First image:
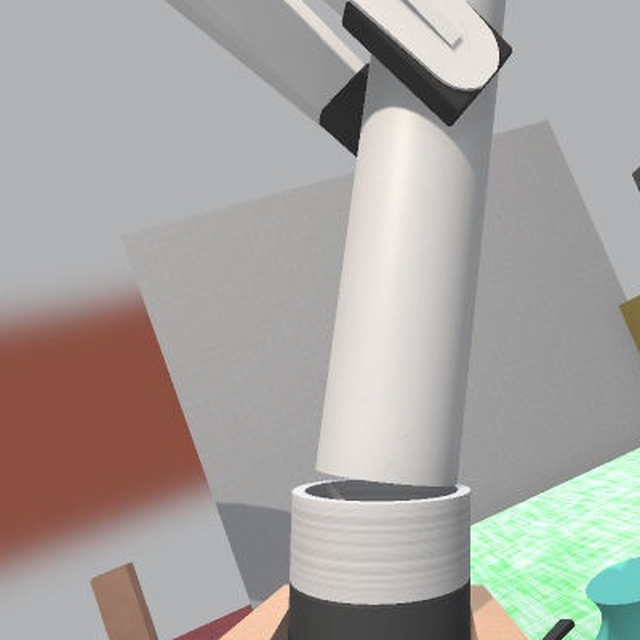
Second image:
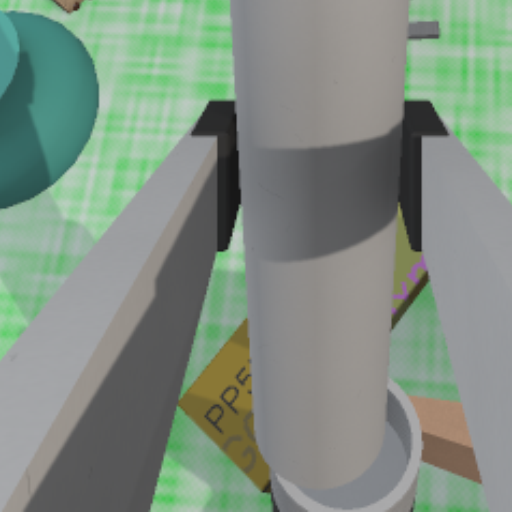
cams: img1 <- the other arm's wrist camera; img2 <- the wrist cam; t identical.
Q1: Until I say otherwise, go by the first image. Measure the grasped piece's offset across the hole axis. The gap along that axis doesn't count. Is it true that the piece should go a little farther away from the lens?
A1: No
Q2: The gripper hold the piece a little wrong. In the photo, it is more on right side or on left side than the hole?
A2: Right side
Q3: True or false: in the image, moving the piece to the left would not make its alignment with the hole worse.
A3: True
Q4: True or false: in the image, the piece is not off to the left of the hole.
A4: True
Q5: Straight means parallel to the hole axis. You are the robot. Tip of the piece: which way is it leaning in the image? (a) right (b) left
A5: b
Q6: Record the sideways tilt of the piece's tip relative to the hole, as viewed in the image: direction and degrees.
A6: Left, 6°
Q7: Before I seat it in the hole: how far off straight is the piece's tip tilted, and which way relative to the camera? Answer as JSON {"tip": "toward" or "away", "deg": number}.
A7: {"tip": "toward", "deg": 2}
